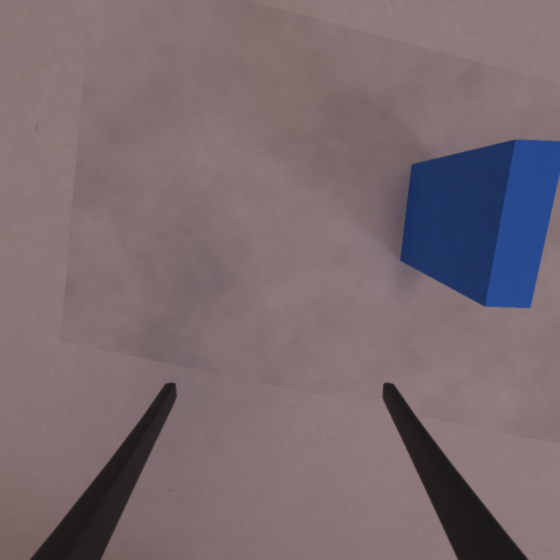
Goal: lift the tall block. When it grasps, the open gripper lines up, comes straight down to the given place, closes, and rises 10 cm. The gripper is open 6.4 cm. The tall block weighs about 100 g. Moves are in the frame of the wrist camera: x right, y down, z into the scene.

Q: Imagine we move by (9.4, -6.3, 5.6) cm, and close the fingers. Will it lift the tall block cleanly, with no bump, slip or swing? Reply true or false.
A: true

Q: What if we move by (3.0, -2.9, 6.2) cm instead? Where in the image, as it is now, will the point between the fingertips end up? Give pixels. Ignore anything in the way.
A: (341, 291)

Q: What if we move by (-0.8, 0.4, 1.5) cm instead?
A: (256, 387)

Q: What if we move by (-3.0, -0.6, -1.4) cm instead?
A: (168, 386)

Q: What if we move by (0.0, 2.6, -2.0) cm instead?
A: (279, 518)

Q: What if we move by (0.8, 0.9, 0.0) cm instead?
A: (305, 420)
